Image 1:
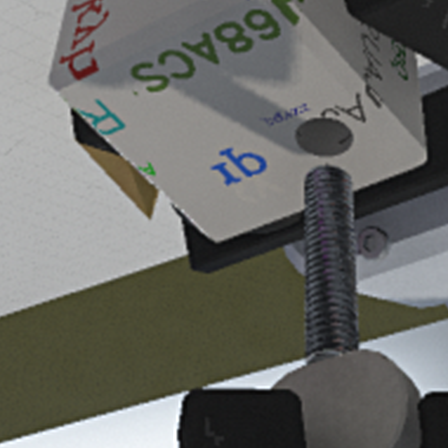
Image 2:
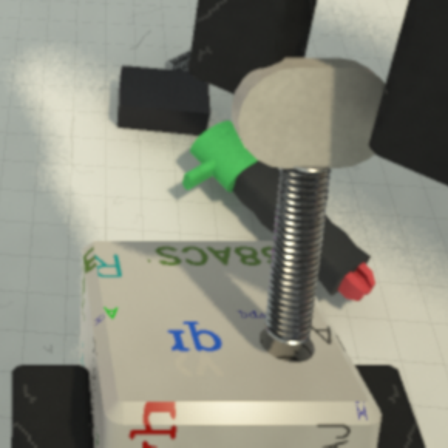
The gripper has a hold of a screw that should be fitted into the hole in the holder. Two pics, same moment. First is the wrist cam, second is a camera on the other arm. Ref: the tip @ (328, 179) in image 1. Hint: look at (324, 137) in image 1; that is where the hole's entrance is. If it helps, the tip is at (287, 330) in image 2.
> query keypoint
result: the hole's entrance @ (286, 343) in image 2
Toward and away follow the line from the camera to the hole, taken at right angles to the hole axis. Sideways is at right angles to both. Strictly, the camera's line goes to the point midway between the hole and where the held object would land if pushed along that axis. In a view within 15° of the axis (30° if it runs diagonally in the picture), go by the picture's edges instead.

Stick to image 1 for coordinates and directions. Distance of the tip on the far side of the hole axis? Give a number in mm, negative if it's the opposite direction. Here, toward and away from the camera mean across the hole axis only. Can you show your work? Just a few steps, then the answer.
Image 1: tip at (328, 179), hole at (324, 137)
Image 2: tip at (287, 330), hole at (286, 343)
Let g be the gap along the axis, d the offset away from image 1's camera, and s the offset to the right in image 1
s ≈ 0.3 mm
In image 1 it looks 4.2 mm out along the axis: 0.75 g + 0.67 d = 4.2
In image 2 it looks 1.3 mm out along the axis: 0.79 g - 0.61 d - 0.11 s = 1.3
Solving: g = 3.5 mm, d = 2.3 mm
So: +2.3

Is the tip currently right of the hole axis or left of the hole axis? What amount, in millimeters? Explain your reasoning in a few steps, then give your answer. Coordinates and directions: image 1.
Tip at (328, 179), hole at (324, 137)
Gap along the axis ≈ 3.5 mm
Pushed straight in, it lands at (327, 152)
Its miss has a component of 3.0 px right
Scale that way ≈ 9.59 px/mm
Offset = 3.0 / 9.59 = 0.3 mm
So: right, 0.3 mm

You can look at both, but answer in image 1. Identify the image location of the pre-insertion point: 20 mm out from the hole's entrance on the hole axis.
(327, 305)

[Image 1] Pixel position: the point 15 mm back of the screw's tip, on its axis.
(331, 307)

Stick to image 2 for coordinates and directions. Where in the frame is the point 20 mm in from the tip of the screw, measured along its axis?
(305, 169)

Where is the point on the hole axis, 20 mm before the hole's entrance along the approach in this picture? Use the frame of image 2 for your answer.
(304, 188)

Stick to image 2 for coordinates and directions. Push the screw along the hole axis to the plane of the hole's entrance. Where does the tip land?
(284, 356)

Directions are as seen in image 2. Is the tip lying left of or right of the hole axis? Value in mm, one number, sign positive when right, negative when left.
-0.1
